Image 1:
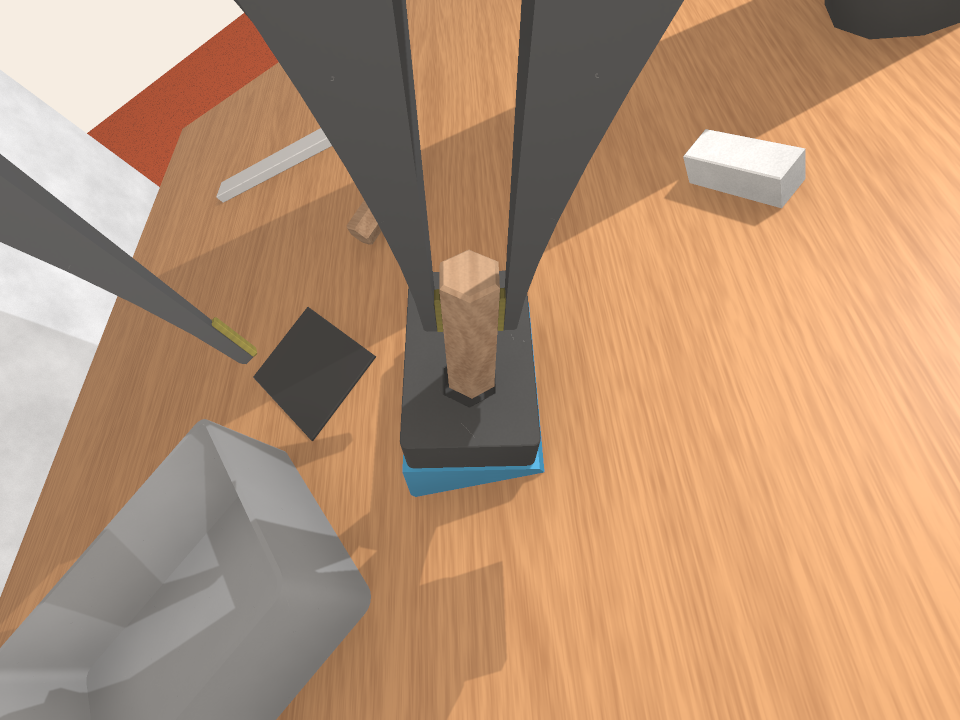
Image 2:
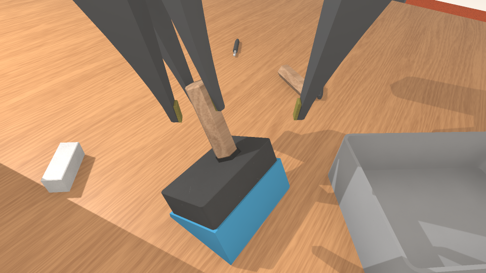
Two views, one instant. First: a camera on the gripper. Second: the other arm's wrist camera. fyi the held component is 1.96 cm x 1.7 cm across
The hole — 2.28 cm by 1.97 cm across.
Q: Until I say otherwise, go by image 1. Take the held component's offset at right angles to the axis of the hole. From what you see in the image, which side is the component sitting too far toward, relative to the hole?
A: The right
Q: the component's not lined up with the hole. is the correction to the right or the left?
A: to the left
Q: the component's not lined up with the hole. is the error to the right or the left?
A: to the right
